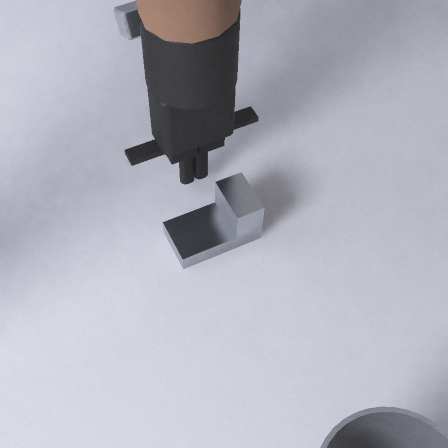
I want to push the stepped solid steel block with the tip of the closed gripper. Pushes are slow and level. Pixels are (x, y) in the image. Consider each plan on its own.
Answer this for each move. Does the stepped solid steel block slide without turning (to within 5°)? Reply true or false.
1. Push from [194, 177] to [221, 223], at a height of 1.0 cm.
true
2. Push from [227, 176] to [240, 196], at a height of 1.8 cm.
false
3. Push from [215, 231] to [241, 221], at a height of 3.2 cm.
false
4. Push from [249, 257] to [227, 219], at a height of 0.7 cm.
false
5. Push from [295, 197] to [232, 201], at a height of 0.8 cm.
false
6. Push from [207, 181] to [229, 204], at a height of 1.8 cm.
false
